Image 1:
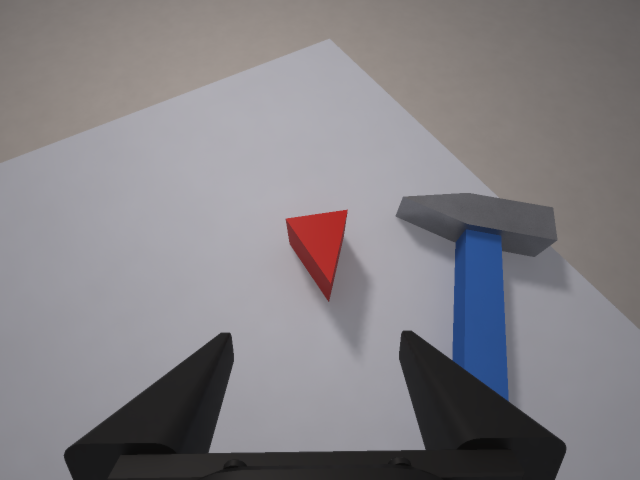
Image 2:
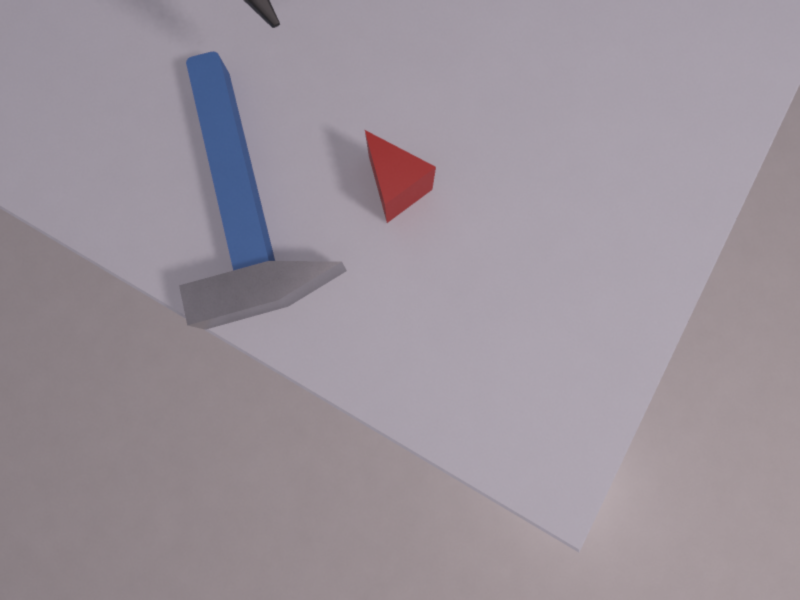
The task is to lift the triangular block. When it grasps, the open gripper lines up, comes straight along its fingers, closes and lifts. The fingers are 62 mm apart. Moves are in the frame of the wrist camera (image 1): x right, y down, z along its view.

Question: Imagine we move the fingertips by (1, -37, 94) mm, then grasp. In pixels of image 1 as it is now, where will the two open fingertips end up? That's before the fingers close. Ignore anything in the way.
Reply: (272, 244) and (367, 243)

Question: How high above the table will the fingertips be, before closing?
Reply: 25 mm

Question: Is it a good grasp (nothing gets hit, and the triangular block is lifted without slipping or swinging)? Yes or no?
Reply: Yes

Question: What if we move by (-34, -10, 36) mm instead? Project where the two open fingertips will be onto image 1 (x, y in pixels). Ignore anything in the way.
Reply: (181, 301) and (311, 300)

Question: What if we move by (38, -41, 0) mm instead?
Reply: (334, 235) and (501, 234)

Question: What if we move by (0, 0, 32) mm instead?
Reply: (250, 324) and (383, 322)
